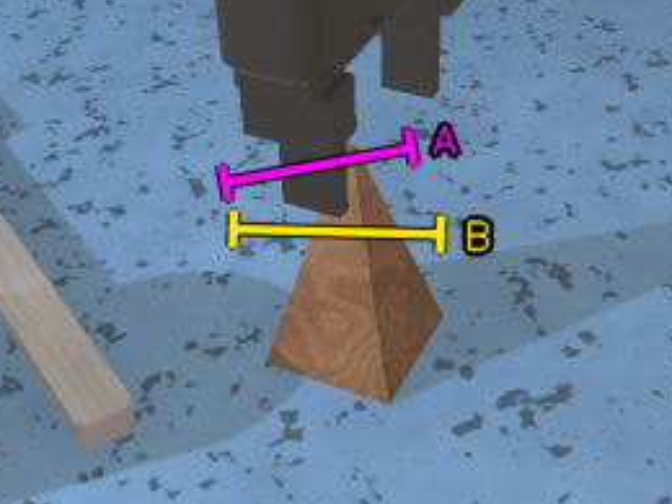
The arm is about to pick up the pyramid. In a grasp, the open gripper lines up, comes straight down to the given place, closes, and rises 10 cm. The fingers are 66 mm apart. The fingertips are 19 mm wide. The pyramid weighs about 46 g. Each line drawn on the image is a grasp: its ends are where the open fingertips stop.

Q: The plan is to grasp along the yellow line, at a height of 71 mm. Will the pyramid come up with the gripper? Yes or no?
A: No
